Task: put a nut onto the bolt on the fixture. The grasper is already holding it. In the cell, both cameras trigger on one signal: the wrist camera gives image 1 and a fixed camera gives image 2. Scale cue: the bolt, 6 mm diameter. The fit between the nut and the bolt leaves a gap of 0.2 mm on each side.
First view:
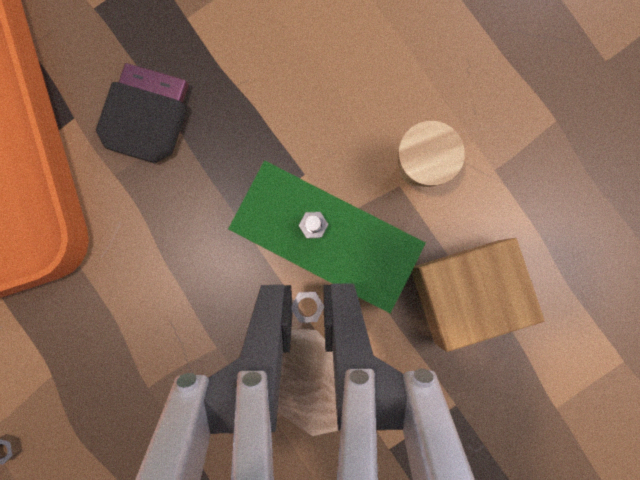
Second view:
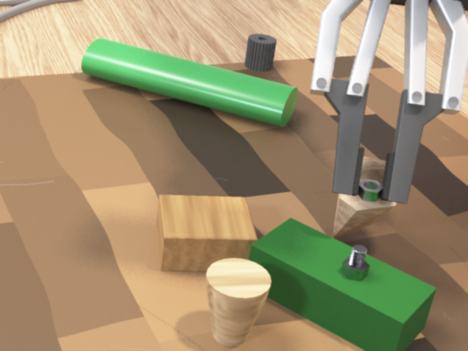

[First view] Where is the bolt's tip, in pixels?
(312, 222)
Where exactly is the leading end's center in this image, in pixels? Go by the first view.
(307, 306)
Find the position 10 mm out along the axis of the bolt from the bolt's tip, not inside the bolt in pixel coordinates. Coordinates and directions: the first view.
(312, 219)
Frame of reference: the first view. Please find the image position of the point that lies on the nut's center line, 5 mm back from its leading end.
(307, 307)
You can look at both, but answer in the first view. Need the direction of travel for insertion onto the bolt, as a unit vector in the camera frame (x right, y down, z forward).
[0.01, 0.06, 1.00]
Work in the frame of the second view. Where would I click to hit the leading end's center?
(368, 195)
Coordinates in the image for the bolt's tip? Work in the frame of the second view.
(360, 248)
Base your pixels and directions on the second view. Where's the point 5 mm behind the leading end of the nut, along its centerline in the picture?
(370, 185)
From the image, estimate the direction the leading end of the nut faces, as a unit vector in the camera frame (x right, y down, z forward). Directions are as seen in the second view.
[-0.10, 0.84, 0.53]
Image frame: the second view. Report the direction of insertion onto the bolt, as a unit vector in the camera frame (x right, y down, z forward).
[-0.12, 0.86, 0.49]
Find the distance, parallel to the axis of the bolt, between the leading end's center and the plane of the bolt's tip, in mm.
8.5 mm
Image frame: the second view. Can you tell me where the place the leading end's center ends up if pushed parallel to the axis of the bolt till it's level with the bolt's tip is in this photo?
(364, 212)
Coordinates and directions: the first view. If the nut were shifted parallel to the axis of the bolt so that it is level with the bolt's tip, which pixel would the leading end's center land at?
(308, 304)
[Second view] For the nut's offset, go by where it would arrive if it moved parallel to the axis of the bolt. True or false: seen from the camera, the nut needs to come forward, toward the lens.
True
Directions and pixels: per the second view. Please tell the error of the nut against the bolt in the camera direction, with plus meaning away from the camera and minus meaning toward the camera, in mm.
+29.2 mm
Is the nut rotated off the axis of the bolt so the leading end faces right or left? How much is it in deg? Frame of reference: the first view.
Left, 0.8°
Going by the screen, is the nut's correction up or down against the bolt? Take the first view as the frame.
The correction is up on the screen.
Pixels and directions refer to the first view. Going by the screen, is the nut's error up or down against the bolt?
The error is down on the screen.
